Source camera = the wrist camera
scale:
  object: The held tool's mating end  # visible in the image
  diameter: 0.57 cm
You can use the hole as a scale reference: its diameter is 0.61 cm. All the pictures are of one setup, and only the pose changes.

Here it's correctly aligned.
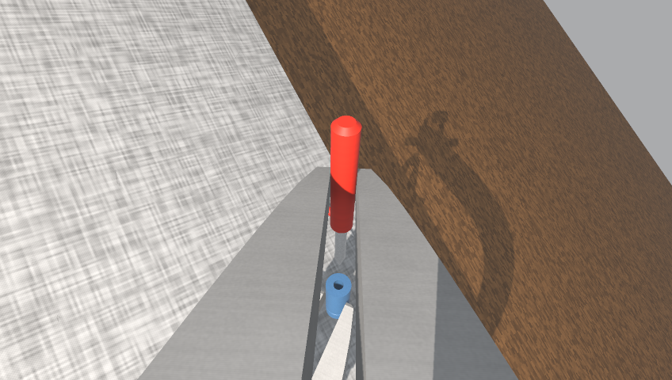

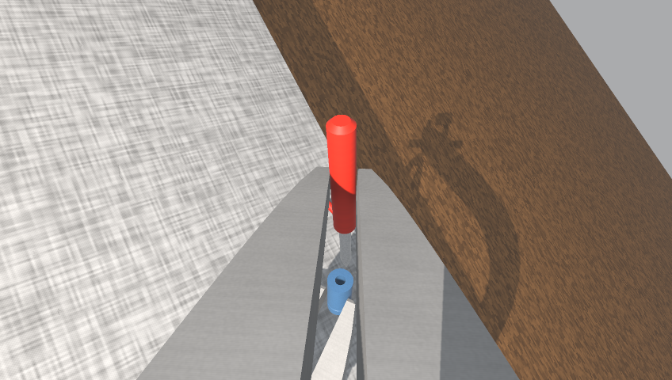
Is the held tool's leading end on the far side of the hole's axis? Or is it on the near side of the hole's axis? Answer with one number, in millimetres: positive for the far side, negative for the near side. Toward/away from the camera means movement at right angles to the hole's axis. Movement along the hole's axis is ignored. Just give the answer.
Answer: -1.5
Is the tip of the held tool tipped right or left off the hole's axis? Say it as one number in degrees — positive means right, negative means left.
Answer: 3
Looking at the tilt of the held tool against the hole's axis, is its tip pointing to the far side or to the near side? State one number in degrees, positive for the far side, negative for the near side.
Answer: -1
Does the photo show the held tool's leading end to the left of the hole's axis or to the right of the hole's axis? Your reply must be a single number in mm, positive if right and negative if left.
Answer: 2.8
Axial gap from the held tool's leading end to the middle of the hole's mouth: 20.2 mm

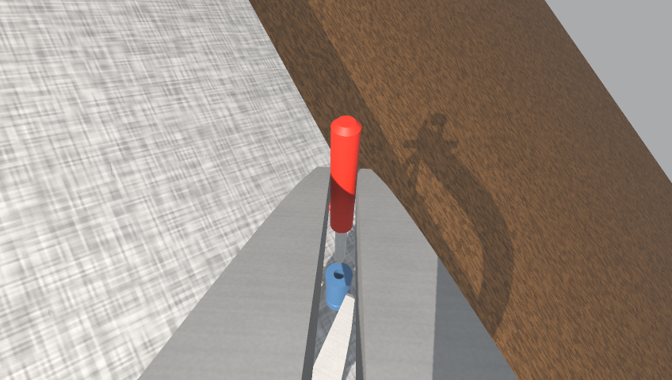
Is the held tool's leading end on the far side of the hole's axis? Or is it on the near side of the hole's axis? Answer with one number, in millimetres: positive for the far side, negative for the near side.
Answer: 0.0
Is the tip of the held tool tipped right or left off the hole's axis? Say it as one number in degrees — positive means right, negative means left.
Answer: 0
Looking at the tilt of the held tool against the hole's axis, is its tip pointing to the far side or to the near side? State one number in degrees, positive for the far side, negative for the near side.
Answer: 0
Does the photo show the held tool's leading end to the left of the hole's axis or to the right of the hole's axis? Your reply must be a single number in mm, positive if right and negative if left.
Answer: 0.0
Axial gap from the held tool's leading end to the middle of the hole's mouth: 11.5 mm
